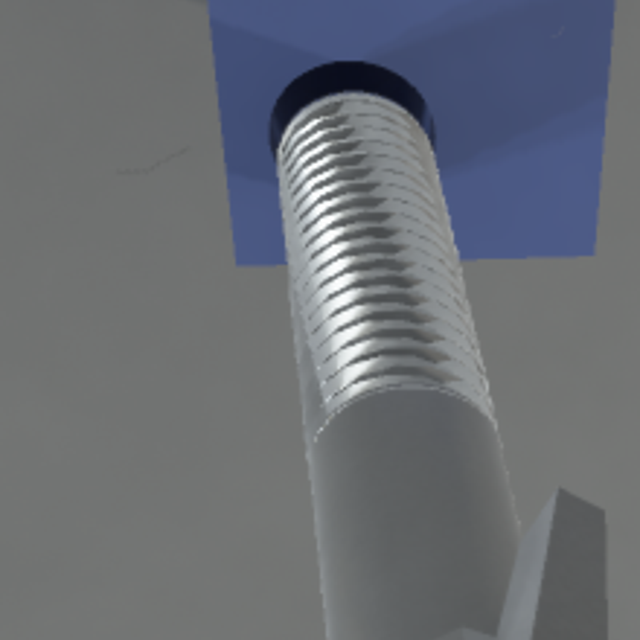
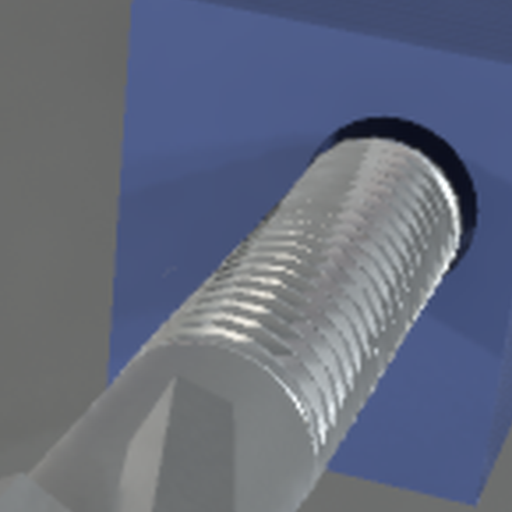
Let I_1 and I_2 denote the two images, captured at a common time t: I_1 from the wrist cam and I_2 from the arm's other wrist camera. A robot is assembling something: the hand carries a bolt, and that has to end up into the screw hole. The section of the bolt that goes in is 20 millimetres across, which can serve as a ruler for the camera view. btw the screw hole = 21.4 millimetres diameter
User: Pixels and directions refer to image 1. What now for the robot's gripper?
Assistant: It's lined up and straight, so slide it straight in.
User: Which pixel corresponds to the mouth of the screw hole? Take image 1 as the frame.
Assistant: (353, 137)
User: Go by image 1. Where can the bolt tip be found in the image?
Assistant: (355, 158)
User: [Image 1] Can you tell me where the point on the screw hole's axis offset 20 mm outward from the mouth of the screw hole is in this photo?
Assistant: (367, 219)
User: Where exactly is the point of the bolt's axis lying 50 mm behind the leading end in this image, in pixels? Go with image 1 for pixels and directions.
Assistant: (396, 398)
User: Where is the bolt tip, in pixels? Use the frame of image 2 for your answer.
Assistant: (379, 217)
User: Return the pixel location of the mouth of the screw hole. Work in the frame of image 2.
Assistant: (389, 205)
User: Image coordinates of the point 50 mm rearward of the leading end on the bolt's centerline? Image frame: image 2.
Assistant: (245, 394)
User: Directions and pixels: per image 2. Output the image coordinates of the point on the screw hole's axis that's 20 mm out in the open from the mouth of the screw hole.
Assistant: (344, 264)
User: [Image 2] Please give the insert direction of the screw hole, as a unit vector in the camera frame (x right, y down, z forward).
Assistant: [0.25, -0.45, 0.86]
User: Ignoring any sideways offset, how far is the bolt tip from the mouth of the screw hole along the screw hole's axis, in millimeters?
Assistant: 5.0 mm
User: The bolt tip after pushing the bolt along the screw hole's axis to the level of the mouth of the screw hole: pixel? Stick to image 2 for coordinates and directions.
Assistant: (390, 203)
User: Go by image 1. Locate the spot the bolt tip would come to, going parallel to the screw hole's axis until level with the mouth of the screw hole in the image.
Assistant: (352, 139)
